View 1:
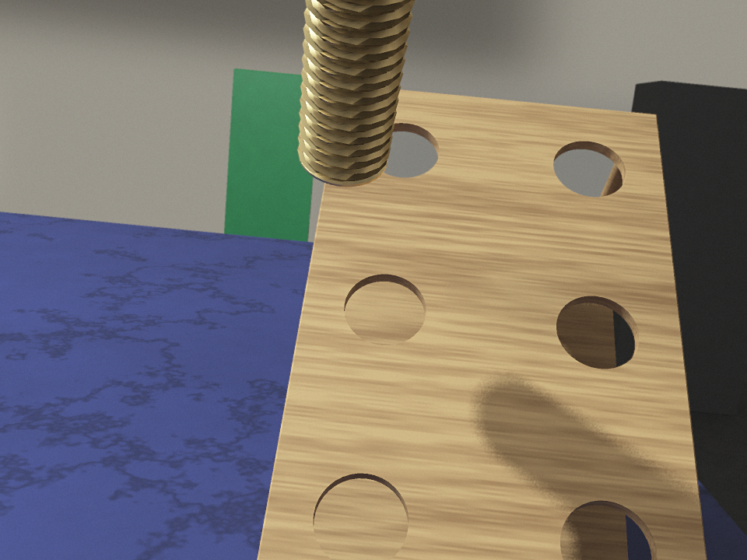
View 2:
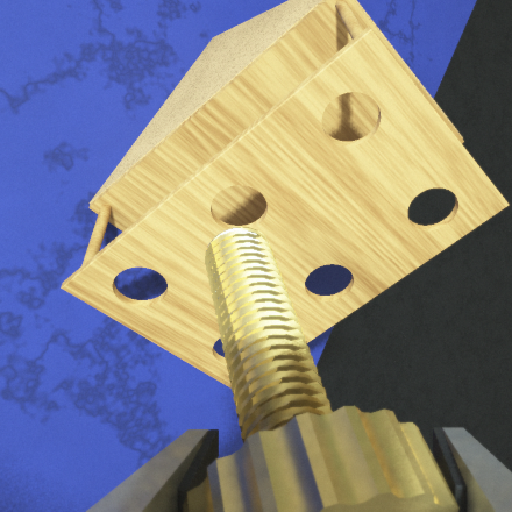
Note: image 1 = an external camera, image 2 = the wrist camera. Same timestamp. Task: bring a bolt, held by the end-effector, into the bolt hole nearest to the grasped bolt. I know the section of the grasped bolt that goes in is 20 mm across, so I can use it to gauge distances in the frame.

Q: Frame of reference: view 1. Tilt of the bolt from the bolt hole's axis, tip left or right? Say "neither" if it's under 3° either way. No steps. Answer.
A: Left

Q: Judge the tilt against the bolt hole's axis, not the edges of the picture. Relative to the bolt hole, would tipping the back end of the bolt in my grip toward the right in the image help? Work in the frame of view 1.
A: No

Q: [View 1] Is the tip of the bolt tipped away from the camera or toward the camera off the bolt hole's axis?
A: Toward

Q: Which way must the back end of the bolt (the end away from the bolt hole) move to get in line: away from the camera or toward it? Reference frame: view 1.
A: Toward it

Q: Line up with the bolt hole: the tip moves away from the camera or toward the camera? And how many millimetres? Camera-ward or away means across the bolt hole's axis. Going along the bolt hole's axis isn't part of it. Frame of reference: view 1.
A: Toward, 11.0 mm

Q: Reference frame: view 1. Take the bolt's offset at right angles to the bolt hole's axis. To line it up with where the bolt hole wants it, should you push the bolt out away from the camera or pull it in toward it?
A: Pull in
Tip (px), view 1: [343, 158]
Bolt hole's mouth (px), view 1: [385, 308]
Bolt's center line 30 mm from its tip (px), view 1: [356, 36]
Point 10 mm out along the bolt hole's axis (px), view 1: [386, 288]
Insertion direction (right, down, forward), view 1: [-0.03, 0.53, 0.85]
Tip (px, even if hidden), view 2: [237, 252]
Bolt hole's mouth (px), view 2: [239, 208]
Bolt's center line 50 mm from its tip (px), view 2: [275, 380]
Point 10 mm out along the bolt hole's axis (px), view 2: [239, 224]
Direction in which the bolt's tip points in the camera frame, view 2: [-0.31, -0.50, 0.81]
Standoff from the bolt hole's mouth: 45.3 mm
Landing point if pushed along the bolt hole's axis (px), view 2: [236, 173]
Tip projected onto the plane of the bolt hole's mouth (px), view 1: [343, 271]
